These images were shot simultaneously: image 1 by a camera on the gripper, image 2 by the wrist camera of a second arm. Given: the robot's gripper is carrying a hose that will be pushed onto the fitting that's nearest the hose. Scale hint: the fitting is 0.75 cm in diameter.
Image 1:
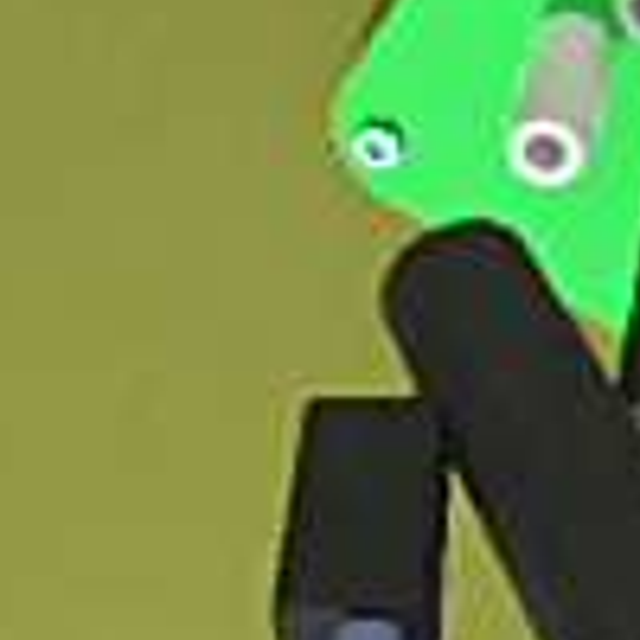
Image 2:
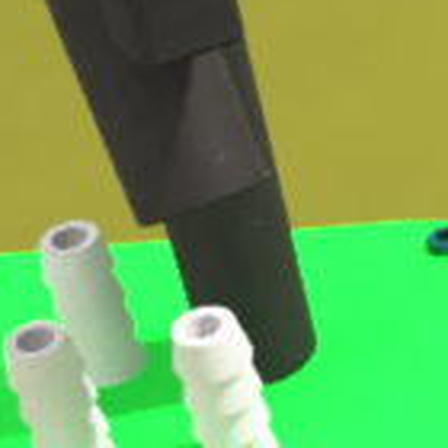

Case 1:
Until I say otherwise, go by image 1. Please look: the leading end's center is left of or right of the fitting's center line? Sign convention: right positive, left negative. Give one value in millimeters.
-4

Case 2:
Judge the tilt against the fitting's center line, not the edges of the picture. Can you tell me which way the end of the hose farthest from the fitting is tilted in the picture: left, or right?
Right

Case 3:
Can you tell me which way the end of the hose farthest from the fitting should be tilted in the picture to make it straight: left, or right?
Left

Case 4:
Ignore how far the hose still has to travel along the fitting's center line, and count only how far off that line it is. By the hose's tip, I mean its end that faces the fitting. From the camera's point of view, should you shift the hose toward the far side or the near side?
The near side

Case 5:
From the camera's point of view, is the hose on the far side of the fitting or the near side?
The far side

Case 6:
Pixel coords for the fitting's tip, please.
(544, 152)

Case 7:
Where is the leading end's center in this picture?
(456, 283)

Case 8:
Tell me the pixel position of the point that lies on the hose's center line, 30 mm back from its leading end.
(613, 568)

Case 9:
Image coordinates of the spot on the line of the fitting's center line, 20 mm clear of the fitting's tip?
(501, 308)

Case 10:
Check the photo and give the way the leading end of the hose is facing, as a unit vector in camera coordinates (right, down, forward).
[-0.37, -0.48, 0.79]

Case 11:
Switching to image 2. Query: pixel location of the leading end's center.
(204, 203)

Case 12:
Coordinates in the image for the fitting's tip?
(203, 326)

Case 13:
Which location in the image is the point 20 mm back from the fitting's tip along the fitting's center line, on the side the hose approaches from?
(149, 141)

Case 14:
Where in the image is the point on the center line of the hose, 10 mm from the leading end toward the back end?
(159, 91)

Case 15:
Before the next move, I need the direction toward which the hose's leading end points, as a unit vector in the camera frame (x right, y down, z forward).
[0.34, 0.90, 0.28]

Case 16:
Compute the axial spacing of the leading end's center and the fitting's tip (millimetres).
15 mm

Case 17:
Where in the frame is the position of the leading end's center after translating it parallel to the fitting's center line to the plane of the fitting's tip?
(242, 340)

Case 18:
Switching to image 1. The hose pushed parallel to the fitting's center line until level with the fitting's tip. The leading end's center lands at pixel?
(492, 170)
